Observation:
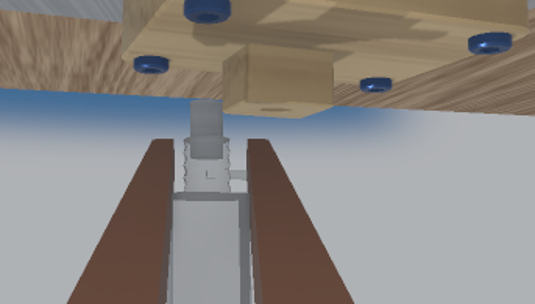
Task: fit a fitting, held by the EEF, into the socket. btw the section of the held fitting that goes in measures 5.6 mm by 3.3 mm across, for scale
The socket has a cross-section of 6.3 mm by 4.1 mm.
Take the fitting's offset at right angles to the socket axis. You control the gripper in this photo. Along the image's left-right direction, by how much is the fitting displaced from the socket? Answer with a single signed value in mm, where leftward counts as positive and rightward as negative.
+12 mm
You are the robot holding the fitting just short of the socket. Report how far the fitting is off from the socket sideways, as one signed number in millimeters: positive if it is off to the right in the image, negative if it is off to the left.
-12 mm
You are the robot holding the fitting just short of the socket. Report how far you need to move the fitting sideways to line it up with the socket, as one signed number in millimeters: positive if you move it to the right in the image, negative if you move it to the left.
+12 mm
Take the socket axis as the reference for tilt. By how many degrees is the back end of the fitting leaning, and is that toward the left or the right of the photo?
2°, toward the right.
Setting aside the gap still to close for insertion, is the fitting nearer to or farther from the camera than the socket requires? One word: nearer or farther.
nearer
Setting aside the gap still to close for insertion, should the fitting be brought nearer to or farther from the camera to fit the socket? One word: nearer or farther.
farther
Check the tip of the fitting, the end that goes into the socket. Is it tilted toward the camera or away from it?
Away from it
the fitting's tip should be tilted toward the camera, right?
yes
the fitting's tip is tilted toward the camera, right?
no
